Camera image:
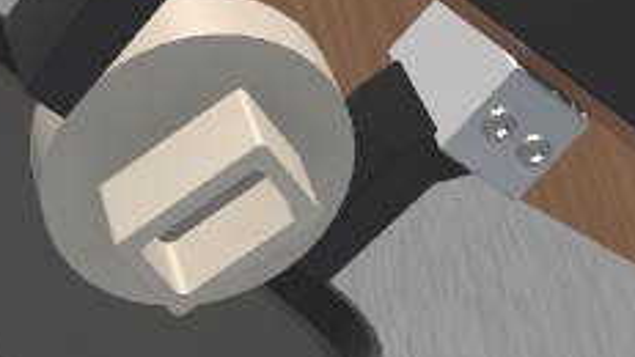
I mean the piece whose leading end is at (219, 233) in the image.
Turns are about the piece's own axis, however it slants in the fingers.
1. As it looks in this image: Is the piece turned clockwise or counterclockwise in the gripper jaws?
Clockwise
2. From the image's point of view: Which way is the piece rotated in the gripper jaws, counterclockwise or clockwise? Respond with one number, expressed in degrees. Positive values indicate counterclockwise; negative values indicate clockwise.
-14.2
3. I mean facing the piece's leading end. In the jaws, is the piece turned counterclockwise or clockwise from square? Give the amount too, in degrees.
Clockwise, 14.2 deg
